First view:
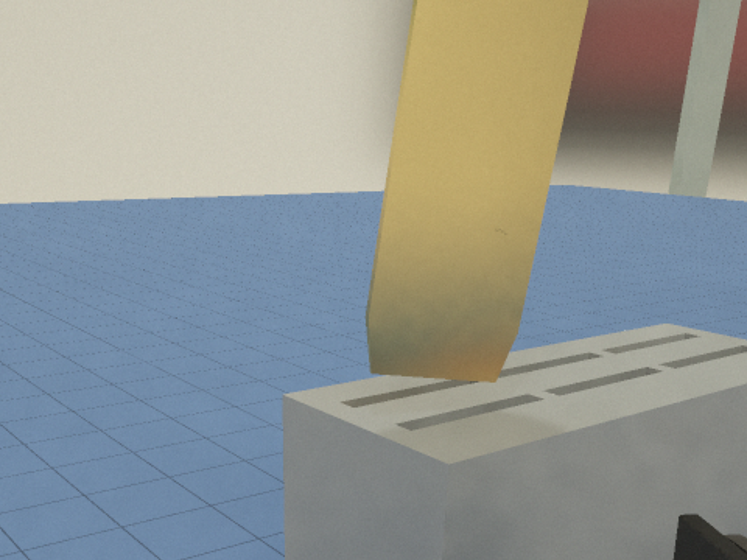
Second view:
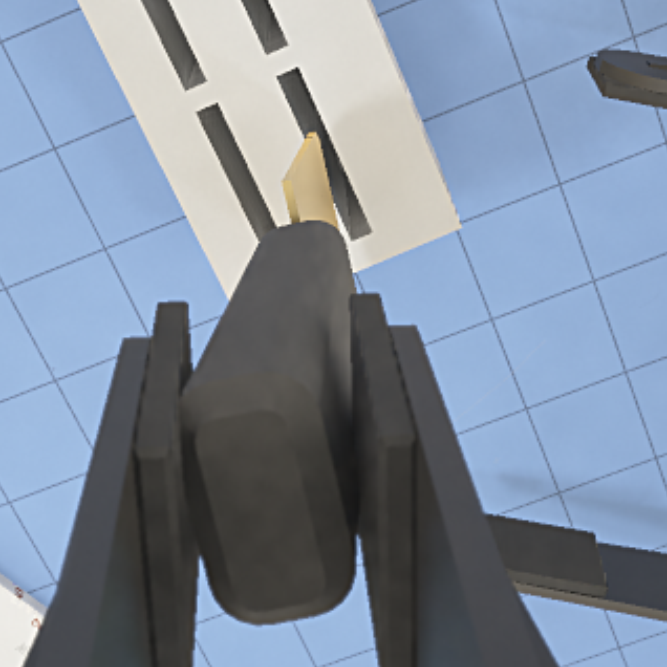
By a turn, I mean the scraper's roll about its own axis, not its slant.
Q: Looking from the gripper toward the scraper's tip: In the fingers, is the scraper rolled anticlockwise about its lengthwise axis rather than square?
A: Yes
